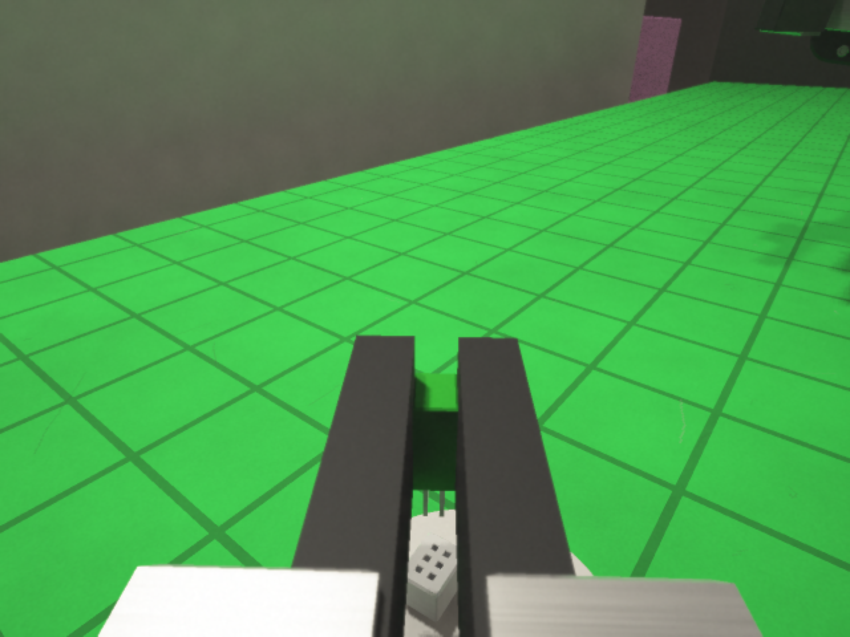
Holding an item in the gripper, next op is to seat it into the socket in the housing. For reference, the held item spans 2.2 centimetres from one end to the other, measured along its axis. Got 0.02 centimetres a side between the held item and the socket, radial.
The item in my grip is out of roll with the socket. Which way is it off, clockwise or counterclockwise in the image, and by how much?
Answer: Counterclockwise, by 31°.
